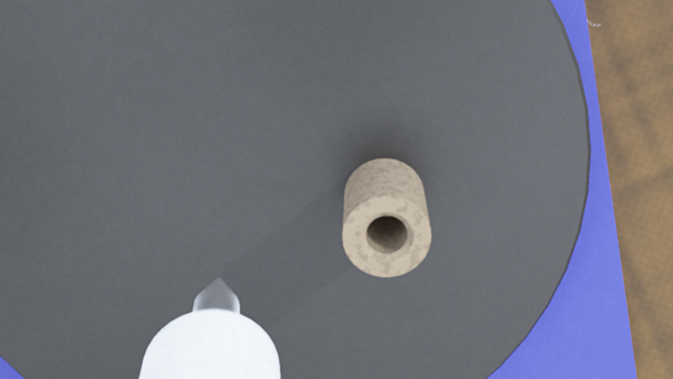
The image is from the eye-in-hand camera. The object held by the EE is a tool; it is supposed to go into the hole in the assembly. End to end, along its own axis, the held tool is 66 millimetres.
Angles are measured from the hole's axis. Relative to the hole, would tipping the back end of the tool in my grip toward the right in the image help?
No
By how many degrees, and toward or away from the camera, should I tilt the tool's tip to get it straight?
5 degrees, toward the camera.
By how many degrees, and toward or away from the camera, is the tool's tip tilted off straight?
5 degrees, away from the camera.
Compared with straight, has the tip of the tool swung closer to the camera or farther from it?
farther
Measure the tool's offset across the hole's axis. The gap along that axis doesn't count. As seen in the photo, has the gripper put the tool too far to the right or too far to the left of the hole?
It has put it too far to the left.
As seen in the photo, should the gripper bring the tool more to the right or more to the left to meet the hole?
It should bring it more to the right.
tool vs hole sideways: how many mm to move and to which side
21 mm, right
